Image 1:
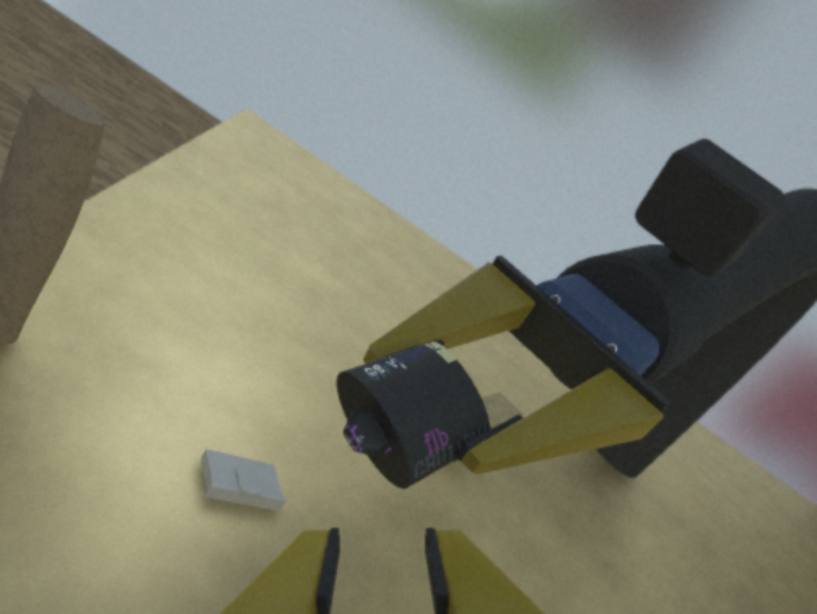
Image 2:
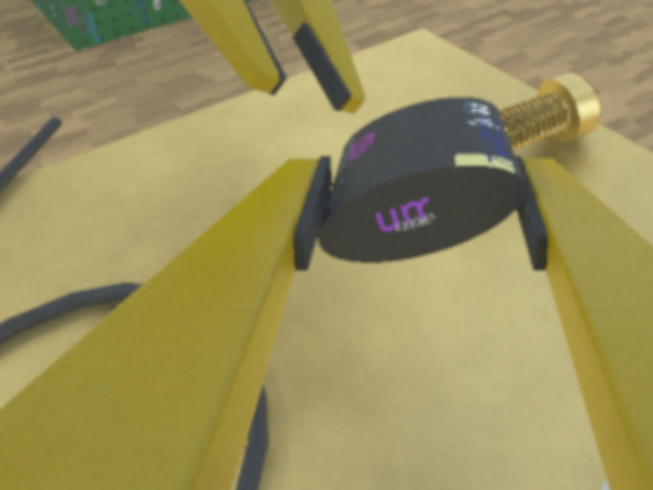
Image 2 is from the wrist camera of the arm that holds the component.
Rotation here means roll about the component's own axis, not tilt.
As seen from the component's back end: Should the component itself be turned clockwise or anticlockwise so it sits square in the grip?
Clockwise

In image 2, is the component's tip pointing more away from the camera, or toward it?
Away

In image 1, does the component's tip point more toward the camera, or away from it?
Toward

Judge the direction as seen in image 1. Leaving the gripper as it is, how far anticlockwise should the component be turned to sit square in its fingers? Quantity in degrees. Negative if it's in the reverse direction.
17

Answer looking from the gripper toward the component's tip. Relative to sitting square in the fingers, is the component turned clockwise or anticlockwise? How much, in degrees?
17 degrees anticlockwise
